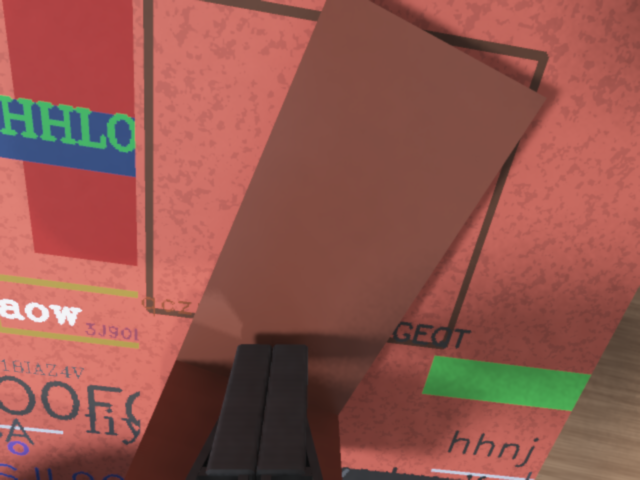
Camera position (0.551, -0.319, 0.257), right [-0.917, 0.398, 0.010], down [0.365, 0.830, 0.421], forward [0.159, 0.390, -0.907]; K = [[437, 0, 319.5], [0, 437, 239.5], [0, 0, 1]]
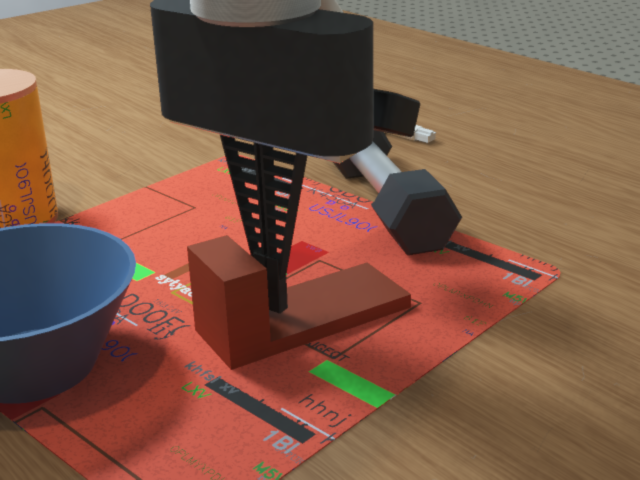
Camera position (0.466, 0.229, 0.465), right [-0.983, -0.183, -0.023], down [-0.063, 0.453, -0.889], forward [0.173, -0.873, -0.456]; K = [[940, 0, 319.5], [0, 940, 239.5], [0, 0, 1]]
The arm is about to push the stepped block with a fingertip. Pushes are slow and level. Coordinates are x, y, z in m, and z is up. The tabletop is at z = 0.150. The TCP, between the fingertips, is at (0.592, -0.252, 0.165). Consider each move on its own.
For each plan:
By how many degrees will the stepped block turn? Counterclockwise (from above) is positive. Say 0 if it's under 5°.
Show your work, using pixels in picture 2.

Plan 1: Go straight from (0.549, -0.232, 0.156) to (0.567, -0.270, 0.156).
Center of mass: (267, 303)
Path: (336, 342) to (317, 307)
Looking along the push, its line passes 0.034 m right of the center of mass.
Pushing on the right turns it counterclockwise.
Answer: 32

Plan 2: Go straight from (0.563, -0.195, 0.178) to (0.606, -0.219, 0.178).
Center of mass: (267, 303)
Path: (299, 343) to (235, 315)
Looking along the push, its line passes 0.031 m left of the center of mass.
Pushing on the left turns it clockwise.
Answer: -19
